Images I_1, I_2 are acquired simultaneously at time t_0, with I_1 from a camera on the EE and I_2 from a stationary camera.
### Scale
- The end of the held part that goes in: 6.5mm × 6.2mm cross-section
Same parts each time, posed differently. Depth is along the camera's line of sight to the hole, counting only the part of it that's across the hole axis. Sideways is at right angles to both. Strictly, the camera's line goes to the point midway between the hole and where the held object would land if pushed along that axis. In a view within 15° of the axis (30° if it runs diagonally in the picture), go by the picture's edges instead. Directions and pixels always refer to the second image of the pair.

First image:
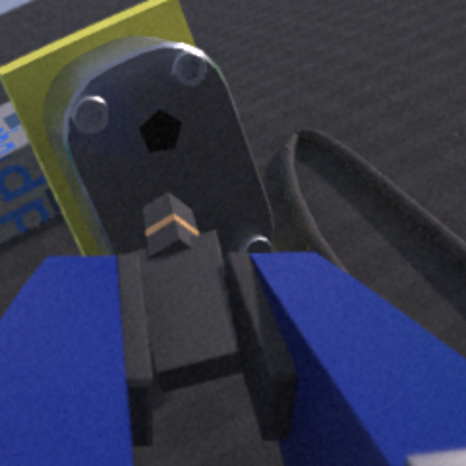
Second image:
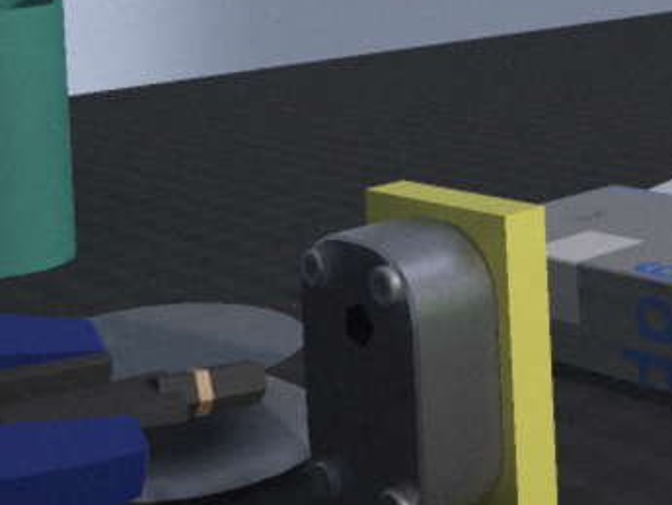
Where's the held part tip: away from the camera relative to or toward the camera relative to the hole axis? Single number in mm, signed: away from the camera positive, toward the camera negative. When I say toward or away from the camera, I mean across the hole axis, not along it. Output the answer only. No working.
8.5
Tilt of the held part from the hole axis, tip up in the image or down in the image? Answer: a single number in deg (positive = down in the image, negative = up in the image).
6

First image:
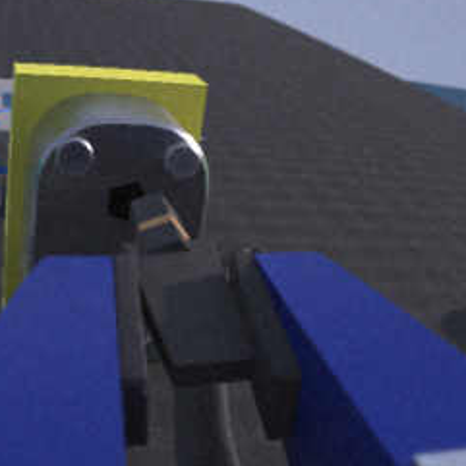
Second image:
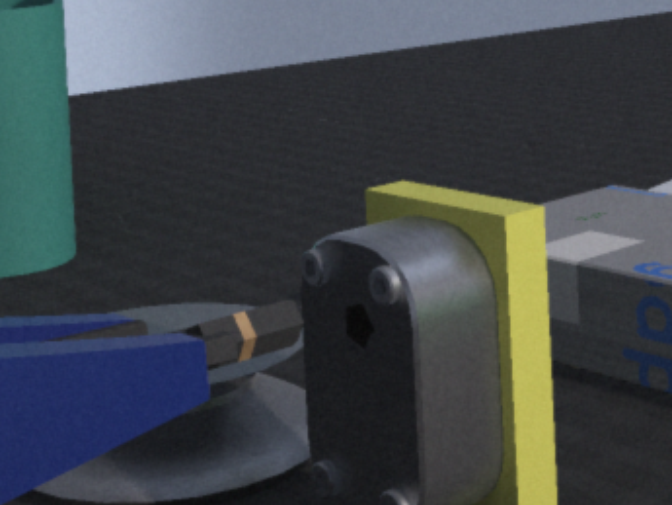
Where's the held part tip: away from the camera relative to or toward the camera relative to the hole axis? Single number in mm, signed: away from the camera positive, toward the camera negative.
-1.6

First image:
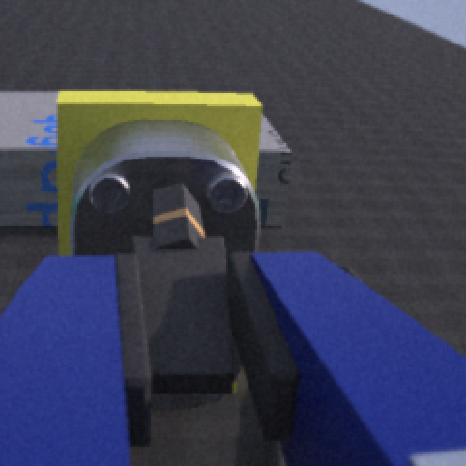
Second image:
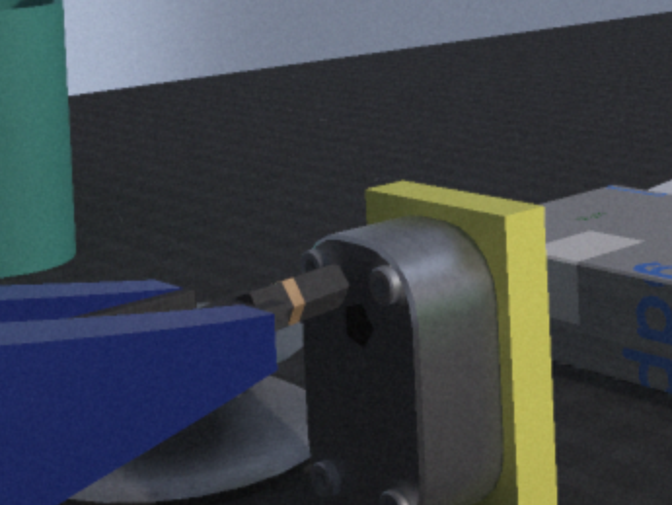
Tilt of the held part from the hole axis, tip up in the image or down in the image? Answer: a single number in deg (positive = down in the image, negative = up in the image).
-4
